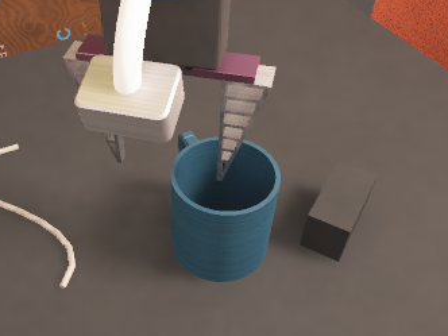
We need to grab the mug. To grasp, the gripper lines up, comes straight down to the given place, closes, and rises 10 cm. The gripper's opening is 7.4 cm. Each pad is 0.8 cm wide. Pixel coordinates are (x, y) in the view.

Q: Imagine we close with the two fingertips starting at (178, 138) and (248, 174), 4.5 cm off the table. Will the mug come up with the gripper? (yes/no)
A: no
